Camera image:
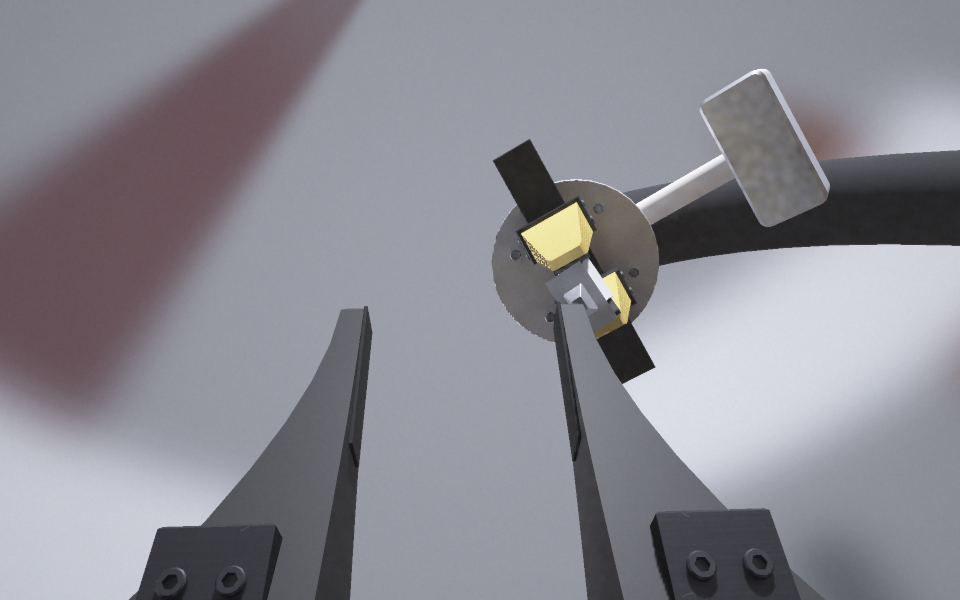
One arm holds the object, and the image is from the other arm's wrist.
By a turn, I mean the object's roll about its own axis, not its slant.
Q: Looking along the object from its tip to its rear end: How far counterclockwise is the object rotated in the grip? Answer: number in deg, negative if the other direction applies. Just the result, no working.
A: 5
